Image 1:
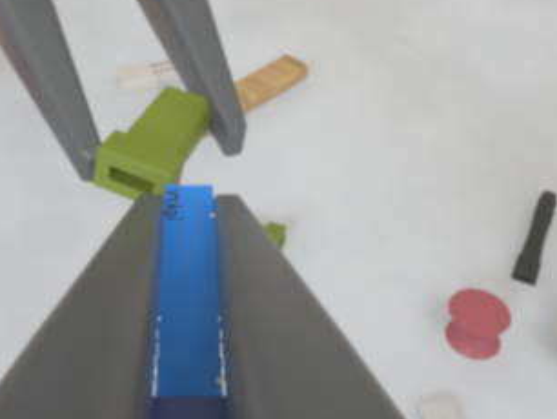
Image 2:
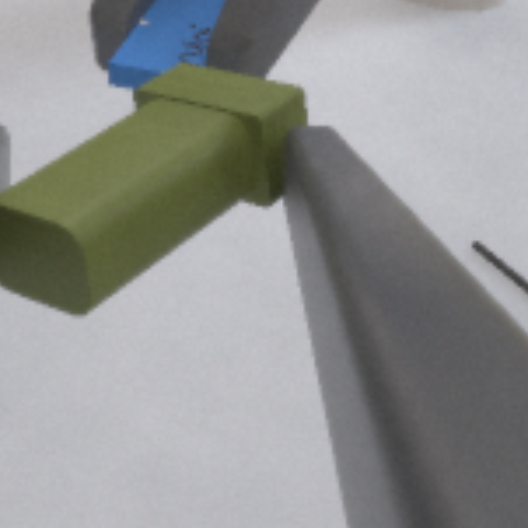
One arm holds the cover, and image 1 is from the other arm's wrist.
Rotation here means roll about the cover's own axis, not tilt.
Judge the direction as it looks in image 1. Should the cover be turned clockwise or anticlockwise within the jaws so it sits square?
Anticlockwise
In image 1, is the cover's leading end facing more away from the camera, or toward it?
Toward
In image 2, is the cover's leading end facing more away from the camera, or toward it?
Away
